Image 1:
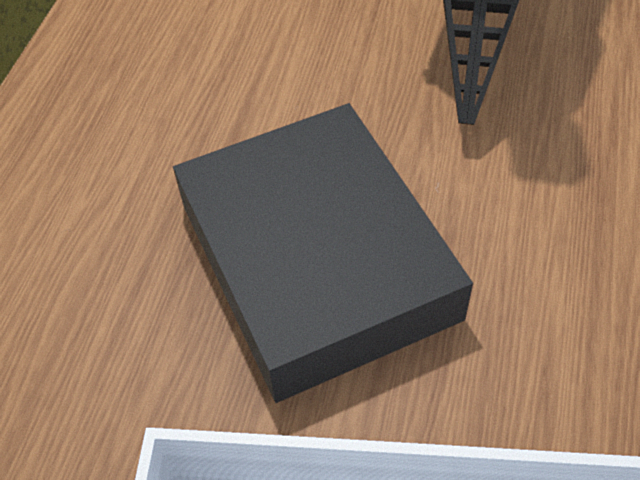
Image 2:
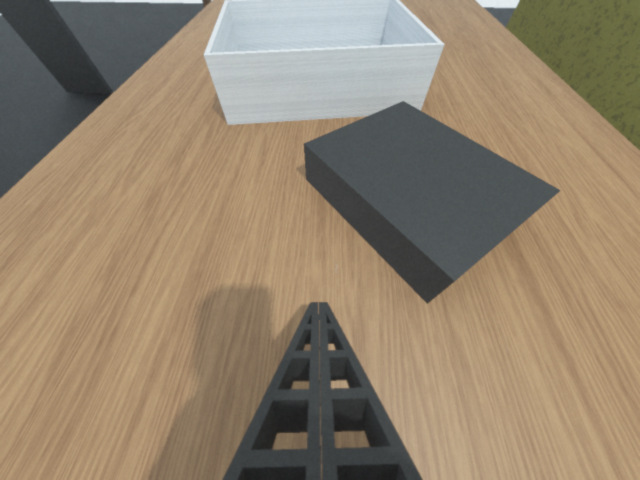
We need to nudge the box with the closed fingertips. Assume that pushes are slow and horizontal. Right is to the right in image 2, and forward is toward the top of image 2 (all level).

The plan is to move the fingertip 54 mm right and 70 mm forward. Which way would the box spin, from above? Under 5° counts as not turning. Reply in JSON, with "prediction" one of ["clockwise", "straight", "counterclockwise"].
{"prediction": "straight"}

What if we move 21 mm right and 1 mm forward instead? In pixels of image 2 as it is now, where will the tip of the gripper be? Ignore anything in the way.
(361, 303)

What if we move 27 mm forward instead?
(318, 258)
